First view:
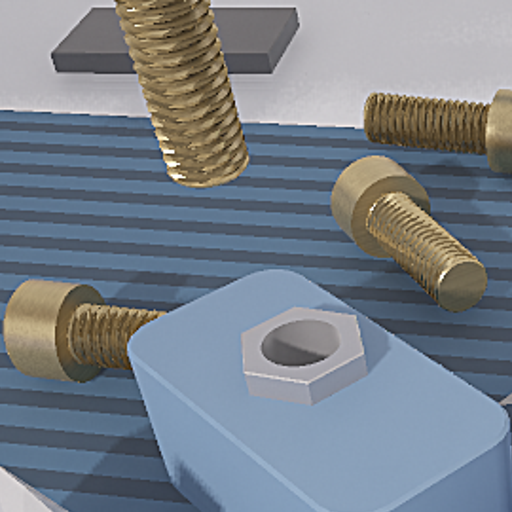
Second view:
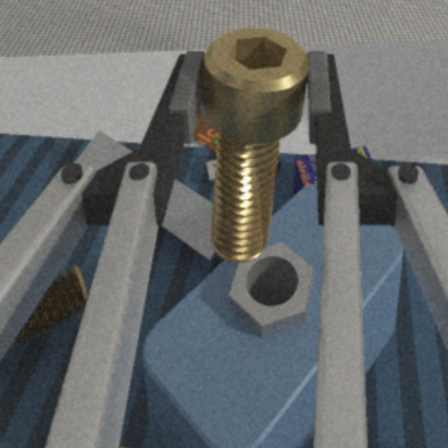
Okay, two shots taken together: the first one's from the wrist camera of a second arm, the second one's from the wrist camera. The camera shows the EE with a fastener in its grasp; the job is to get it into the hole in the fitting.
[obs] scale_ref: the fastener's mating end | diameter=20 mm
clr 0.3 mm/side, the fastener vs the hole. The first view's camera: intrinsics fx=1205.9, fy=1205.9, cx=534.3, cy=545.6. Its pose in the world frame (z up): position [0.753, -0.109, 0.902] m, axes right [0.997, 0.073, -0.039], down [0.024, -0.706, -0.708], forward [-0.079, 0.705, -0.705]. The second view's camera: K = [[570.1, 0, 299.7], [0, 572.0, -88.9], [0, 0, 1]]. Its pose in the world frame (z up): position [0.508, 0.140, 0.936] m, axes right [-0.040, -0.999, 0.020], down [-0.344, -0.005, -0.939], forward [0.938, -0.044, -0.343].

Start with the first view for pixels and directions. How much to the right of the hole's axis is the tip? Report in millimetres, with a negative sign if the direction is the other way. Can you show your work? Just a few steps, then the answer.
Tip at (209, 166), hole at (301, 342)
Gap along the axis ≈ 42.6 mm
Pushed straight in, it lands at (246, 317)
Its miss has a component of 47.6 px left
Scale that way ≈ 3.92 px/mm
Offset = 47.6 / 3.92 = 12.1 mm
So: -12.1
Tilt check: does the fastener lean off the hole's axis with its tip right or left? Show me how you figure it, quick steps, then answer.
Tip at (209, 166)
30 mm back along its center line: (174, 45)
If it were straight, that would be at (178, 39)
The difference has a component of 4.3 px left
At about 4.65 px/mm, that's 4.3 / 4.65 = 0.9 mm
Its back end leans asin(0.9 / 30) = 2° that way, so its tip points right
So: Right
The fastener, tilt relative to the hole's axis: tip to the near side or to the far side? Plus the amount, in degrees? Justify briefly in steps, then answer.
If it were straight, the fastener would be seen about 64° from end-on
It's seen about 59° from end-on
Its back end leans 64 - 59 = 5° to the near side, so its tip points to the far side
So: 5 degrees to the far side
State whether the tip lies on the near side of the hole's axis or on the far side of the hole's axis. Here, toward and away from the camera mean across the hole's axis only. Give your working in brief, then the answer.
The first view: tip at (209, 166), hole at (301, 342)
The second view: tip at (239, 237), hole at (272, 280)
Let g be the gap along the axis, d the offset away from the first view's camera, and s the offset to the right in the first view
s ≈ -12.2 mm
In the first view it looks 44.3 mm out along the axis: 0.83 g + 0.56 d + 0.01 s = 44.3
In the second view it looks -11.2 mm across the axis (right is positive): -0.94 d - 0.34 s = -11.2
Solving: g = 42.5 mm, d = 16.3 mm
So: Far side
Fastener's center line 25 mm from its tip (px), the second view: (245, 179)
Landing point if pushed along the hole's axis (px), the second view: (241, 325)
